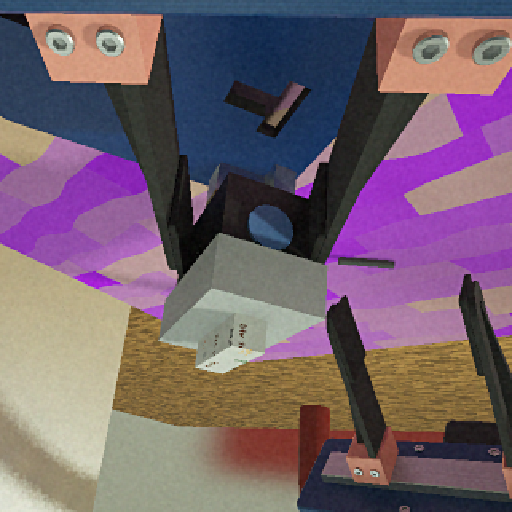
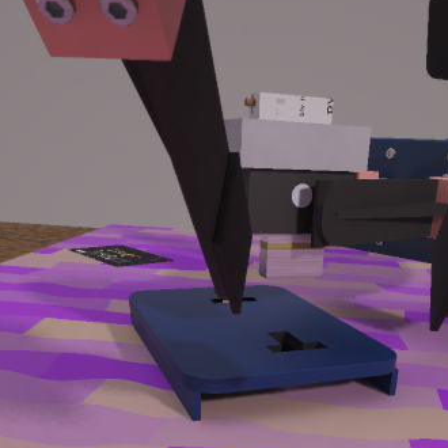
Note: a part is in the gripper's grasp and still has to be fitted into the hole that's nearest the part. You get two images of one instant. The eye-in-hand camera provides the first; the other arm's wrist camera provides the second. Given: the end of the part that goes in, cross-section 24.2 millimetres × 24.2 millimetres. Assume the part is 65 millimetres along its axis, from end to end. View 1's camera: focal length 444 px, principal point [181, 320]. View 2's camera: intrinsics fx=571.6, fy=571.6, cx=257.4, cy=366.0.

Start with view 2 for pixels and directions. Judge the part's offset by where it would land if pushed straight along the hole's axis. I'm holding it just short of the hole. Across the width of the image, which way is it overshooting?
To the left.
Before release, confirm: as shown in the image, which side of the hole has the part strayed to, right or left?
Left
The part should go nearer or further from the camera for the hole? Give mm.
Further, 1.9 mm.
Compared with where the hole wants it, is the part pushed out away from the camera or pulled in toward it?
Pulled in
